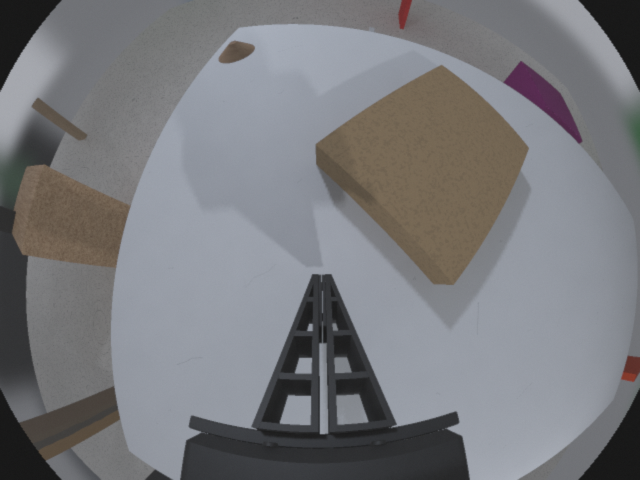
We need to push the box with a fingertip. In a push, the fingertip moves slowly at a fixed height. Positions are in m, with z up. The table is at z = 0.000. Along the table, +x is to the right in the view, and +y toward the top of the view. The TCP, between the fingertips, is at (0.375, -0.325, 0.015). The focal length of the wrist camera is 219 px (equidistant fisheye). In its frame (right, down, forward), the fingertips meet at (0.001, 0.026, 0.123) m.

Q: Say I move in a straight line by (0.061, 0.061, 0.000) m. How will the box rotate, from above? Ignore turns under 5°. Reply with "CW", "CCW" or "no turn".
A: no turn
